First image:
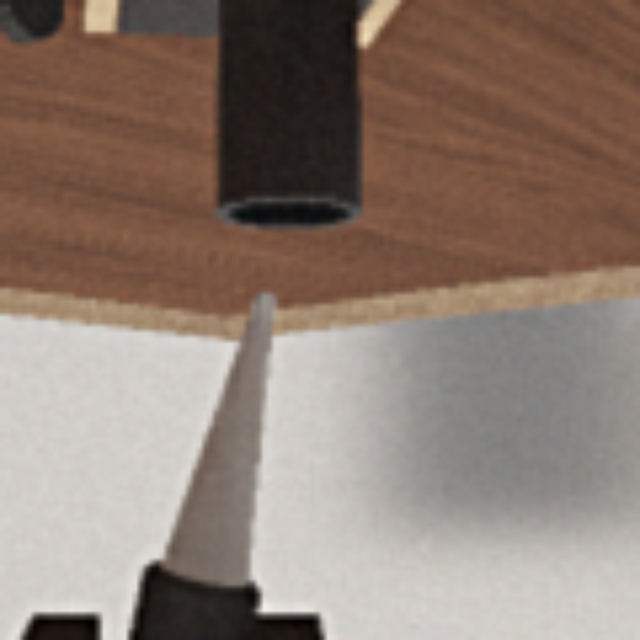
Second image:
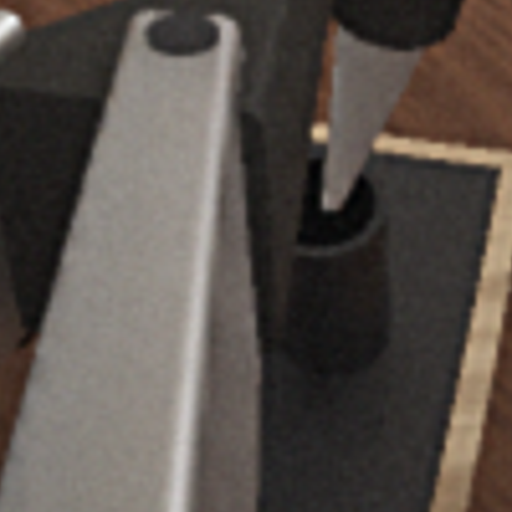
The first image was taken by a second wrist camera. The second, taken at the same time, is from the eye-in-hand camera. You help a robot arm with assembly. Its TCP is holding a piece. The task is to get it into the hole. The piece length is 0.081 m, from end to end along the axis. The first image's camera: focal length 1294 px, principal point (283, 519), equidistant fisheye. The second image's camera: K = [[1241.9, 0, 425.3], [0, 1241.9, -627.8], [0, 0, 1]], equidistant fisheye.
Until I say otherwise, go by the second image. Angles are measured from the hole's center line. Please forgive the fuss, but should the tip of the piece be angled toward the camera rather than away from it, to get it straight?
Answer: No
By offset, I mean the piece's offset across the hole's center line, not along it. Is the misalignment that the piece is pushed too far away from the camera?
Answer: No
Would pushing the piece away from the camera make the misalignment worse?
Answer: No
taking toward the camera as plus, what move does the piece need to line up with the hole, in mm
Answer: -8.3 mm
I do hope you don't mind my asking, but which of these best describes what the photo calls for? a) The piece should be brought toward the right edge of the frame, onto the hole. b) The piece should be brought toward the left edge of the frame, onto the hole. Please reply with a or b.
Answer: b
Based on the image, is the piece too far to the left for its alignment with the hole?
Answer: No
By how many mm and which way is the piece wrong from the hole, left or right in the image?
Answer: 1.6 mm right
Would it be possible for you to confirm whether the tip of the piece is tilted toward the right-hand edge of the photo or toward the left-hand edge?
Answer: It is tilted toward the left-hand edge.
